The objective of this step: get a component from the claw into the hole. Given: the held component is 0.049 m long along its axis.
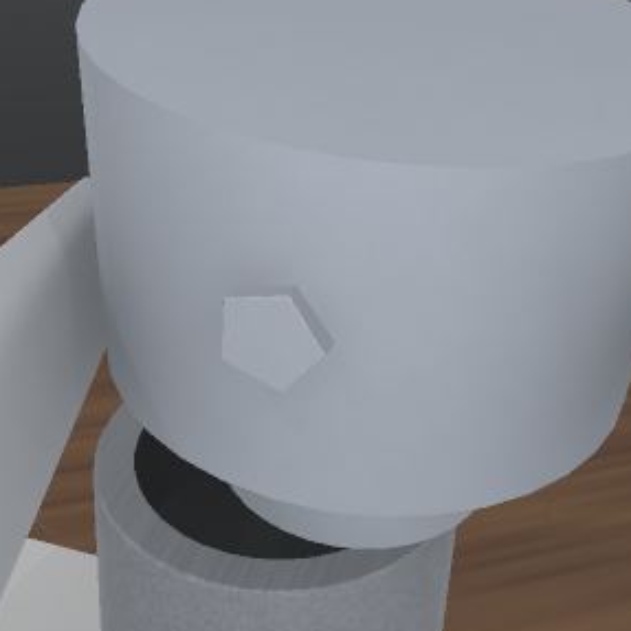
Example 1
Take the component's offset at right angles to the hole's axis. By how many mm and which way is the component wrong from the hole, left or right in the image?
8.3 mm right

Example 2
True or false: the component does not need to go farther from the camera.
False

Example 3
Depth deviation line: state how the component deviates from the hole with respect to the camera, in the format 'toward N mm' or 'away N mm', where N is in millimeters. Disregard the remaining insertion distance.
toward 0.7 mm
